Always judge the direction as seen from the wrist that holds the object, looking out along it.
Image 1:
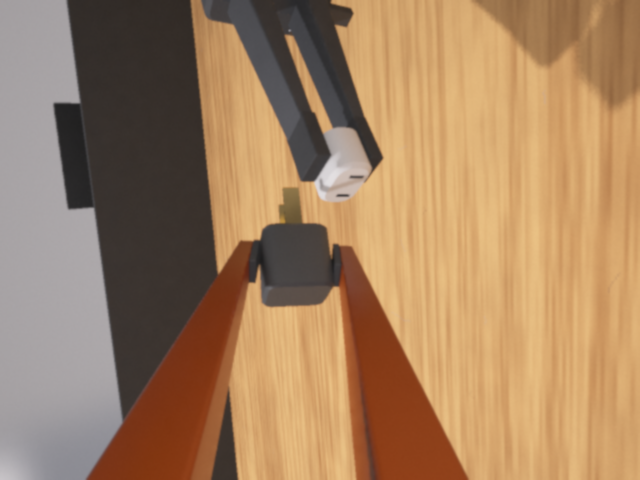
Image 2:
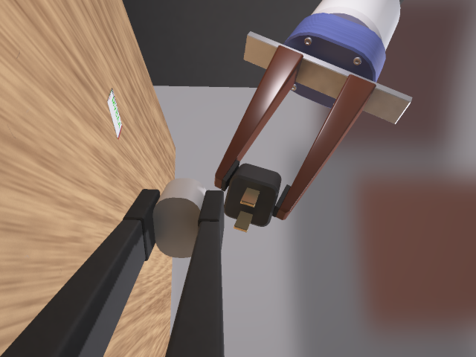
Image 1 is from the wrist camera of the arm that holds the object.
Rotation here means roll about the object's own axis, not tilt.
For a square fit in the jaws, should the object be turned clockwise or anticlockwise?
Anticlockwise
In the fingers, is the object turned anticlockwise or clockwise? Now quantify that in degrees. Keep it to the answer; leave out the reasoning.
Clockwise, 7 deg
